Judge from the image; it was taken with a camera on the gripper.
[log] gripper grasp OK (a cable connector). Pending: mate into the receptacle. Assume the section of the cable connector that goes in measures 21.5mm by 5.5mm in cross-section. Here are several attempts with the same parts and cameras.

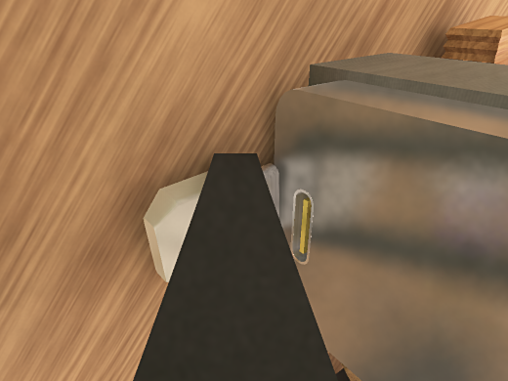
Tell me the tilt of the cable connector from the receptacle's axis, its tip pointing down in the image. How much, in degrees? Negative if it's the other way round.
-4
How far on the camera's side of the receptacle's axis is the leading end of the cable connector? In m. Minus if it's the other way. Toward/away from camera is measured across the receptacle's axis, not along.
-0.0058
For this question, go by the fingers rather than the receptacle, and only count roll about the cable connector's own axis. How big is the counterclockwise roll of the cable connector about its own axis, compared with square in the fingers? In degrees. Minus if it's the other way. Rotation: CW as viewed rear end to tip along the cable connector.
0
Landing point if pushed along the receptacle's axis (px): (275, 196)
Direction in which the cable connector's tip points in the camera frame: [0.81, -0.37, 0.46]
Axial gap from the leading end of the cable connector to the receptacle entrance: 0.0008 m

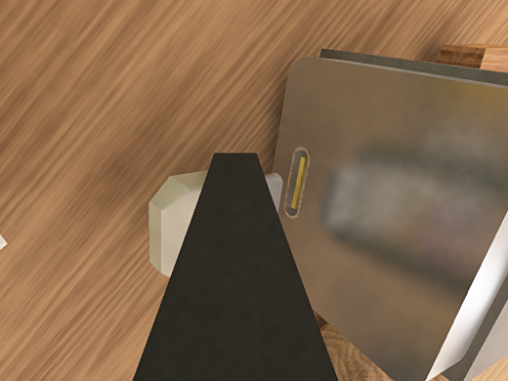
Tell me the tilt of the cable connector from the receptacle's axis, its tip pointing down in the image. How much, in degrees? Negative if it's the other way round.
-4
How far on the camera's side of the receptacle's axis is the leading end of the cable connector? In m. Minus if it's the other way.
0.0014
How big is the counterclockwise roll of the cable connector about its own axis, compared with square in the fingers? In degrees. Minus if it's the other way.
-1
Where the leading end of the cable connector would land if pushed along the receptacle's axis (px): (301, 202)
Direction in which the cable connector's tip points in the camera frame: [0.79, -0.21, 0.58]
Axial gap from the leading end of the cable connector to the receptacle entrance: 0.0115 m

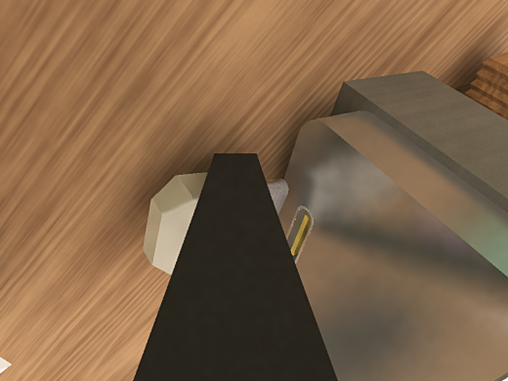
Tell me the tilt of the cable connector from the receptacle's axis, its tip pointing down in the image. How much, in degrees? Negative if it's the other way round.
5
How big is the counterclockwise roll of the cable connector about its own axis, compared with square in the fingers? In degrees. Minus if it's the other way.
-16
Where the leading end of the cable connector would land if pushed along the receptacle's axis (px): (289, 205)
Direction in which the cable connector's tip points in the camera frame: [0.82, -0.16, 0.55]
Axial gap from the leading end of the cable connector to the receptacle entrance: 0.0061 m

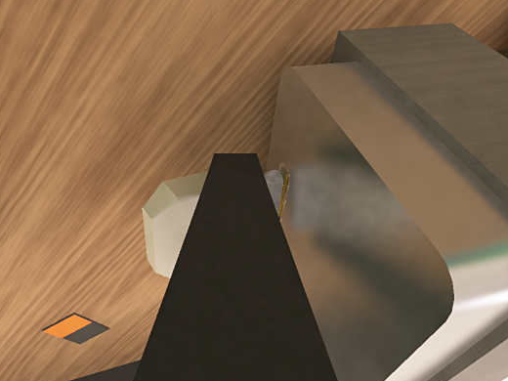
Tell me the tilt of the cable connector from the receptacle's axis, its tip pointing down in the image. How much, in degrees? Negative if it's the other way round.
-6
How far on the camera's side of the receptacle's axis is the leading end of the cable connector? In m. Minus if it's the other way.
0.0016
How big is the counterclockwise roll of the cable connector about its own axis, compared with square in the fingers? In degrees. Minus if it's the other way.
-7
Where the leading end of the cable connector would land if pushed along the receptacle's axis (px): (282, 201)
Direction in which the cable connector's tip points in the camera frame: [0.85, -0.27, 0.45]
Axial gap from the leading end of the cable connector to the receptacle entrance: 0.0027 m

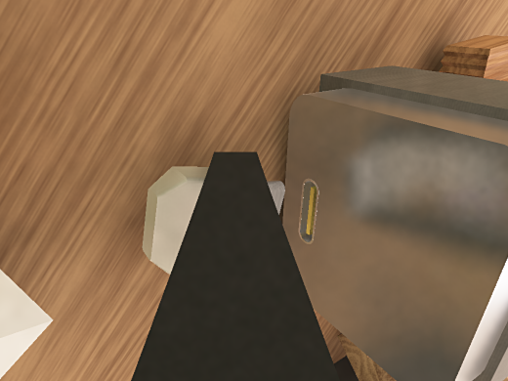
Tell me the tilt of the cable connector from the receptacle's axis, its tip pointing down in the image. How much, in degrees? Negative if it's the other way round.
10
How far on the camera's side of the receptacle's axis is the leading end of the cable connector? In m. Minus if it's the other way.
0.0048
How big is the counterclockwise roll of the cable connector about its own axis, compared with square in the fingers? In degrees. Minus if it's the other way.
0
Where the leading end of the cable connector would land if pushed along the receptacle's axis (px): (314, 201)
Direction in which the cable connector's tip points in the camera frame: [0.83, -0.07, 0.55]
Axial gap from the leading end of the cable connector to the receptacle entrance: 0.0164 m

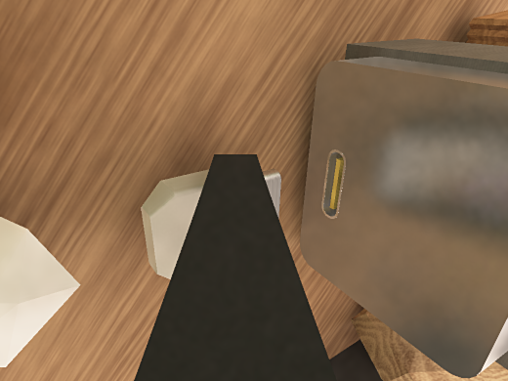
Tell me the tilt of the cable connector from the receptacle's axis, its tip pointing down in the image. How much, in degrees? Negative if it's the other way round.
0
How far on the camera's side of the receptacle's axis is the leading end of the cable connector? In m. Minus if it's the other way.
0.0000
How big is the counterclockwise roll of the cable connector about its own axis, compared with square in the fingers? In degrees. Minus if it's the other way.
0
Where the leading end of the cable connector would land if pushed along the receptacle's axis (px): (333, 185)
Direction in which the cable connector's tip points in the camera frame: [0.85, -0.27, 0.45]
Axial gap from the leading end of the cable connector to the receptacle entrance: 0.0235 m
